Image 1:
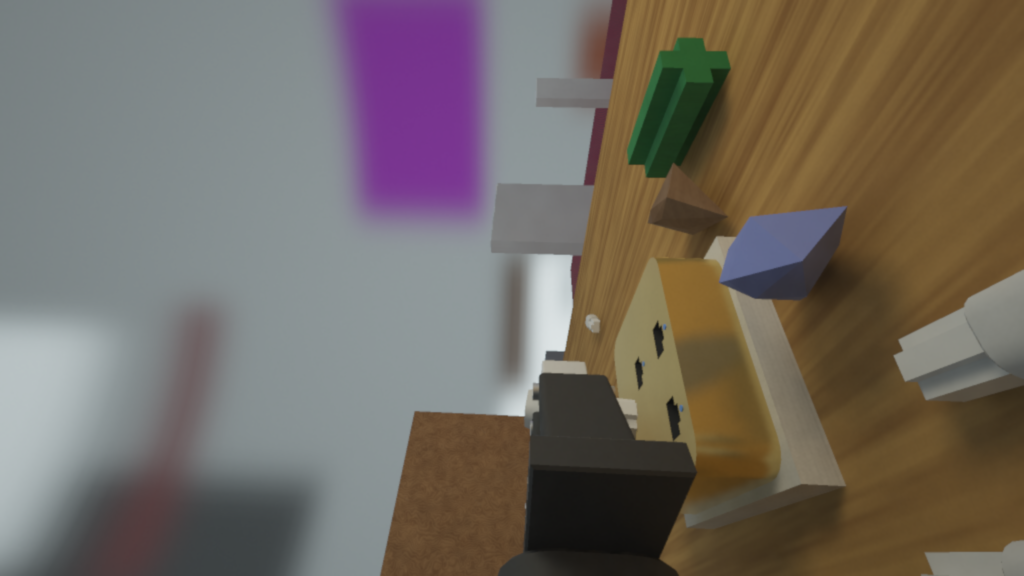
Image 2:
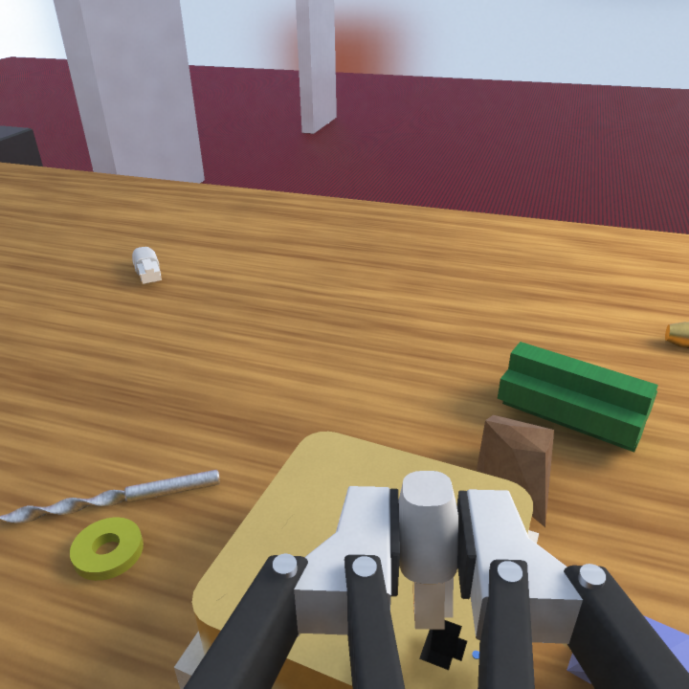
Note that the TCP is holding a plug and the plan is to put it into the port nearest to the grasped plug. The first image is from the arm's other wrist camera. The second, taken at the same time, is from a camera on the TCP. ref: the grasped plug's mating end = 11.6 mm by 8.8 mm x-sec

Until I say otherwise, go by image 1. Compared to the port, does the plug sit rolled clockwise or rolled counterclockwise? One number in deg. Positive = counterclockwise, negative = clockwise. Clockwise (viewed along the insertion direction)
20
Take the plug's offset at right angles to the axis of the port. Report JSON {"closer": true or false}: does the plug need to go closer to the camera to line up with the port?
{"closer": true}
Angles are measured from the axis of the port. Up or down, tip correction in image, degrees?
Up 4°
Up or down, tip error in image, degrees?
Down 4°
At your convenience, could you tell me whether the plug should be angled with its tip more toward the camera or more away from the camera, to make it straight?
Away
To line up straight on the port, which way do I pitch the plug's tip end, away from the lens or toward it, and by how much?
Away from the lens, 8°
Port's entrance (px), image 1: (672, 418)
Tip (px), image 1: (635, 420)
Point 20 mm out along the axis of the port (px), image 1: (608, 415)
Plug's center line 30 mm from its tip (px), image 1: (542, 409)
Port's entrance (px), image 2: (441, 642)
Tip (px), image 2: (428, 609)
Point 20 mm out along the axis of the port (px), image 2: (447, 590)
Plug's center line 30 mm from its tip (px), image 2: (427, 507)
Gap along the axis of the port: 10.7 mm
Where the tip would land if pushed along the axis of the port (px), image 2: (425, 636)
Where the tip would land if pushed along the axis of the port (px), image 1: (669, 422)
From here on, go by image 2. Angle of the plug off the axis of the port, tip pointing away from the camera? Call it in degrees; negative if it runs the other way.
-8
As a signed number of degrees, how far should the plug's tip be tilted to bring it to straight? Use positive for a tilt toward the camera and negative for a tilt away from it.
-8°
